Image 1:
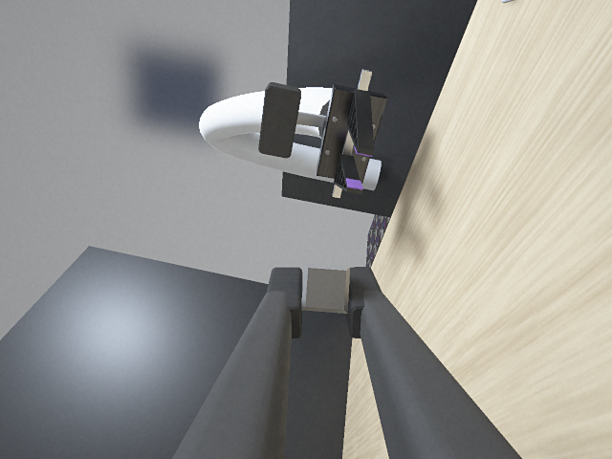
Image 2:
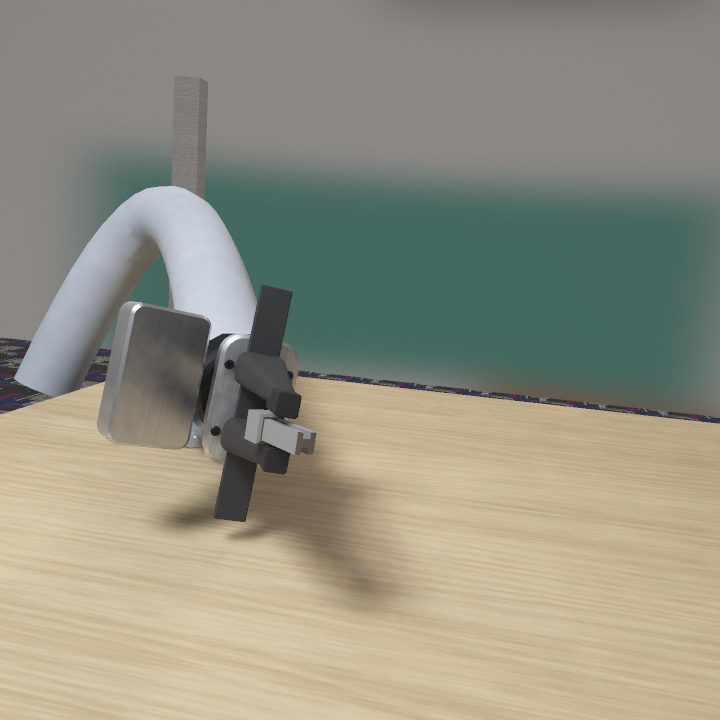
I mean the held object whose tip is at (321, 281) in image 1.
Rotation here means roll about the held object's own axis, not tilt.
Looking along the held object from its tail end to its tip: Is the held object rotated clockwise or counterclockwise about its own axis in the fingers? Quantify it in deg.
4° clockwise
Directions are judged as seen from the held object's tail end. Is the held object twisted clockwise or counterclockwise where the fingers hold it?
Clockwise
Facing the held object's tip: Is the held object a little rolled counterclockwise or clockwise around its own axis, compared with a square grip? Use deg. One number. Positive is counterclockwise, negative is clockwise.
+4
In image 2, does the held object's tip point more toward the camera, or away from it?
Toward
